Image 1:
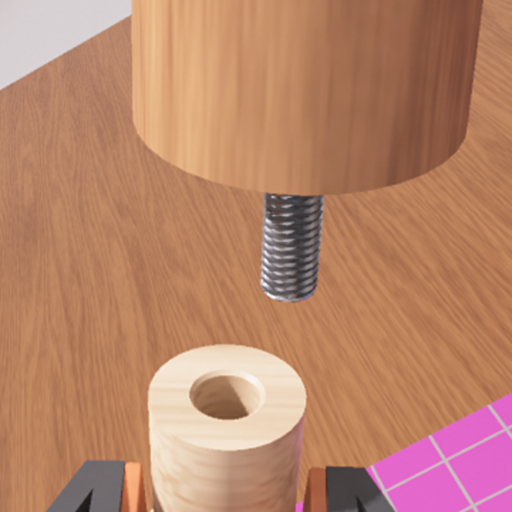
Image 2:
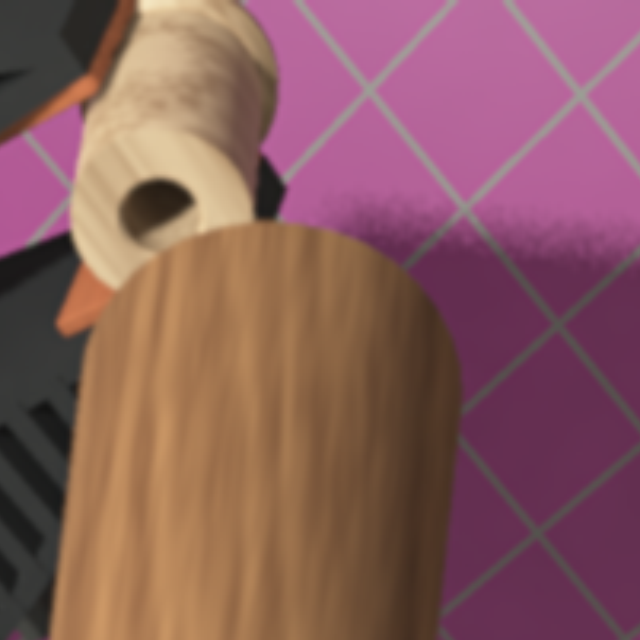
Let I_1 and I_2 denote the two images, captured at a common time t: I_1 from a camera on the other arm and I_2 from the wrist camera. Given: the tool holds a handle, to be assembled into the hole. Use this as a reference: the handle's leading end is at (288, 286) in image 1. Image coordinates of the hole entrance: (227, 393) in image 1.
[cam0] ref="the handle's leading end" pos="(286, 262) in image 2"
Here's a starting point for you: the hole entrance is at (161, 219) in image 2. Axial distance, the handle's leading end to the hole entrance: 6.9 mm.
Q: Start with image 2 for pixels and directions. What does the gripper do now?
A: Shift the handle 11.0 mm left and 1.1 mm to the far side. Then push it straight in.

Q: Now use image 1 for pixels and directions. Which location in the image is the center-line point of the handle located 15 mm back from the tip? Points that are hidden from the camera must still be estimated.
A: (296, 158)

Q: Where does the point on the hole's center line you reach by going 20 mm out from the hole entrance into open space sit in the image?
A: (232, 222)

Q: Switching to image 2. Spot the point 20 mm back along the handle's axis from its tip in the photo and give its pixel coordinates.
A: (270, 402)

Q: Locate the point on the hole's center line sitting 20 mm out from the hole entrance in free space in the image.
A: (144, 351)

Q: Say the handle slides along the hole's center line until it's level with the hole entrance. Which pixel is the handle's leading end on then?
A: (288, 219)

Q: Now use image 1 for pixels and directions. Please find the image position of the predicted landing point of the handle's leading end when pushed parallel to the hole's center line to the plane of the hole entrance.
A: (285, 338)
